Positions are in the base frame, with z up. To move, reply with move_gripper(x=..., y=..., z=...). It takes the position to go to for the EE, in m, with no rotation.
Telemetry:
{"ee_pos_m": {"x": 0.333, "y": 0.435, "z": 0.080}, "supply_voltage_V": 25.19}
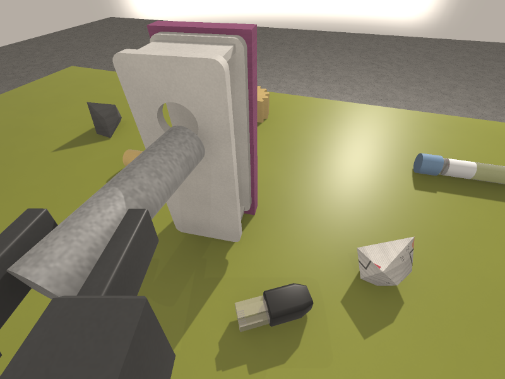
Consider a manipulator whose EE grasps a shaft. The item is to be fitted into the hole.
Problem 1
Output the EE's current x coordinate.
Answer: 0.333 m

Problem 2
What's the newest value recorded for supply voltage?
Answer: 25.19 V

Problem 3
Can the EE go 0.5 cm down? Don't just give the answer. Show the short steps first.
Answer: Now at {"x": 0.333, "y": 0.435, "z": 0.080}
Move by {"x": 0.000, "y": 0.000, "z": -0.005}
x: 0.333 + 0.000 = 0.333
y: 0.435 + 0.000 = 0.435
z: 0.080 - 0.005 = 0.075
Answer: move_gripper(x=0.333, y=0.435, z=0.075)
